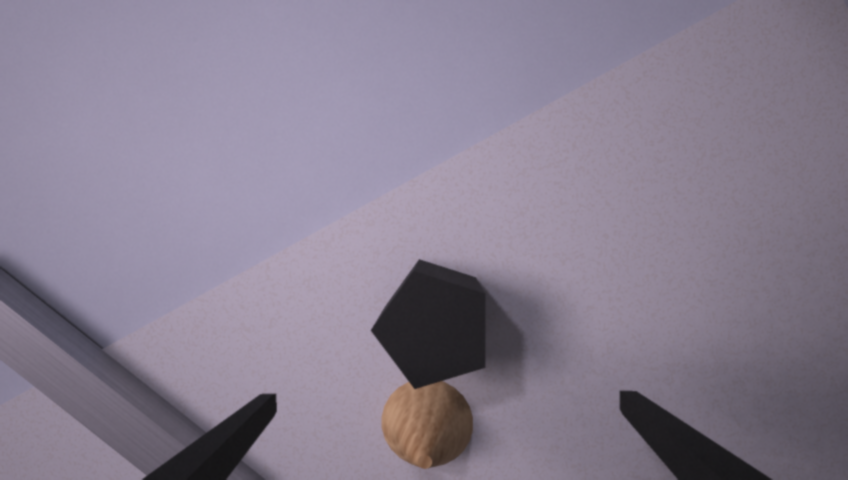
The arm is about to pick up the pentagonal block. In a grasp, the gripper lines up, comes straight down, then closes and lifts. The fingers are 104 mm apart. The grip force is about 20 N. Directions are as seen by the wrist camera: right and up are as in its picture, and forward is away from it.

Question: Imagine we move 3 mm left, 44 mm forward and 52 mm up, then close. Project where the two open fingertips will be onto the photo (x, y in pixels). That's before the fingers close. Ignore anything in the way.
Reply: [310, 234] and [556, 228]

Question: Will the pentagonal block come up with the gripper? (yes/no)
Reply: no

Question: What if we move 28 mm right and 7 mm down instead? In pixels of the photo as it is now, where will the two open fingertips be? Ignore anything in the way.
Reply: [368, 423] and [714, 422]

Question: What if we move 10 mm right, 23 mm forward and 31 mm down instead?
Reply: [328, 459] and [614, 459]

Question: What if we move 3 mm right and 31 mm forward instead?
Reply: [314, 367] and [584, 365]
